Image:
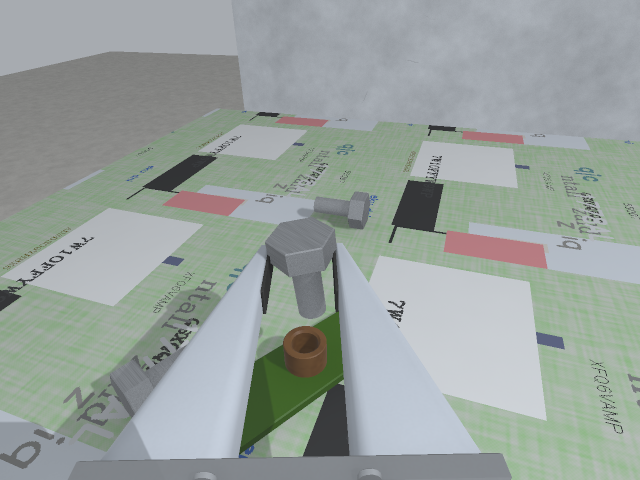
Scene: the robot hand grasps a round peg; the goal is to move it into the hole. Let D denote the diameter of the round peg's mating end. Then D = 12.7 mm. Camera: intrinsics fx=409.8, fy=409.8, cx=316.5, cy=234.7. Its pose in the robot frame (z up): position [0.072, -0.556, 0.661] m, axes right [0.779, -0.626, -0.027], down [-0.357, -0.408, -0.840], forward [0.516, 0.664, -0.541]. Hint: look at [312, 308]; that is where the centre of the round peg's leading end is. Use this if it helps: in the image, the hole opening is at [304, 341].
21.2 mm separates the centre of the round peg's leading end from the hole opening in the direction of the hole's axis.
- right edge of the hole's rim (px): [318, 340]
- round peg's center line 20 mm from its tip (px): [306, 274]
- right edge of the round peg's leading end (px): [326, 307]
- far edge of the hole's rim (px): [304, 331]
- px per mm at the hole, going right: 2.1
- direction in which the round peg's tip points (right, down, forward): [0.12, 0.83, 0.54]
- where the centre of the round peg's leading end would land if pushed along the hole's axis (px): [313, 341]
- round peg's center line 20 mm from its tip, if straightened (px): [310, 274]

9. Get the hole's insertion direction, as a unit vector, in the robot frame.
[0.00, 0.00, -1.00]

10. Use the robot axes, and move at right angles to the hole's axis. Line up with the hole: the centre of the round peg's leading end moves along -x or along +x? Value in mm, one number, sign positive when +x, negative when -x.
-3.2

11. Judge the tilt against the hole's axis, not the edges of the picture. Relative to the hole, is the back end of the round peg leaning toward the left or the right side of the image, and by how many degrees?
Toward the left side, 5.3 degrees

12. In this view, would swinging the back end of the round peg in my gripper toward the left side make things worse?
Yes

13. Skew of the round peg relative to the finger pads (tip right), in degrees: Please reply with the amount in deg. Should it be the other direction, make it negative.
5.3

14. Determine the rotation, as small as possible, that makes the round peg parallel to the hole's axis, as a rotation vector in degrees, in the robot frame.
[3, 4, 0]

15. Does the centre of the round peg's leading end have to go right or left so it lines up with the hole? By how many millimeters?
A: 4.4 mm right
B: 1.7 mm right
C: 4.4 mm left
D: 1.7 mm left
C

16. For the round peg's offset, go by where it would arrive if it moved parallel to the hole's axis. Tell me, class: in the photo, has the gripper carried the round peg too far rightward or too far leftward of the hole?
It has carried it too far rightward.
